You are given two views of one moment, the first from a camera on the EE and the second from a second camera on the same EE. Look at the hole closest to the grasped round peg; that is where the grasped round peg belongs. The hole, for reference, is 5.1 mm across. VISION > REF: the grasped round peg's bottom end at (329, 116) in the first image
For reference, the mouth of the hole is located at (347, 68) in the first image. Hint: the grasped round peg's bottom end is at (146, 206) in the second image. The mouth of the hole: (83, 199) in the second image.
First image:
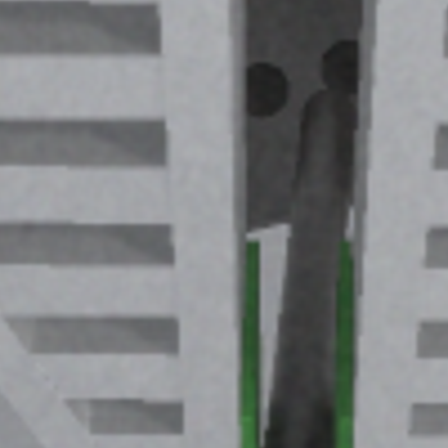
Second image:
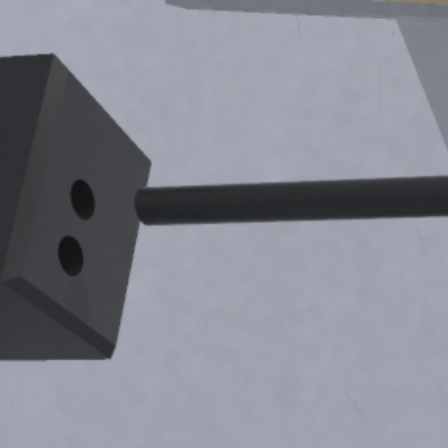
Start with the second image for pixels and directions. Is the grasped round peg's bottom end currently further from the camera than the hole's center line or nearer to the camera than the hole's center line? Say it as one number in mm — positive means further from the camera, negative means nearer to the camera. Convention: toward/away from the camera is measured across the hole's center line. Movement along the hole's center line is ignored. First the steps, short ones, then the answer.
The second image: tip at (146, 206), hole at (83, 199)
The first image: tip at (329, 116), hole at (347, 68)
Let g be the gap along the axis, d the offset away from the second image's camera, and s the offset downward in the second image
s ≈ 1.1 mm
In the second image it looks 7.2 mm out along the axis: 0.84 g + 0.54 d = 7.2
In the first image it looks -1.7 mm across the axis (right is positive): 0.7 d - 0.71 s = -1.7
Solving: g = 9.4 mm, d = -1.3 mm
Final answer: -1.3

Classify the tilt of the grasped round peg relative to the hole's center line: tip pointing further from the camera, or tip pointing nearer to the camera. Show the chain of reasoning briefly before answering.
If it were straight, the grasped round peg would be seen about 60° from end-on
It's seen about 57° from end-on
Its tail end leans 60 - 57 = 3° nearer to the camera, so its tip points further from the camera
Final answer: Further
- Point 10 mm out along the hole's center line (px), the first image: (349, 120)
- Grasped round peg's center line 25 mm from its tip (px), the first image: (316, 254)
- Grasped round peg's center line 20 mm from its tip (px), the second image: (291, 201)
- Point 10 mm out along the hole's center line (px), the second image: (154, 197)
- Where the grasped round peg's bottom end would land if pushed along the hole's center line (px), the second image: (78, 209)
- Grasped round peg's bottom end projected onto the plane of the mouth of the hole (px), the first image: (328, 67)
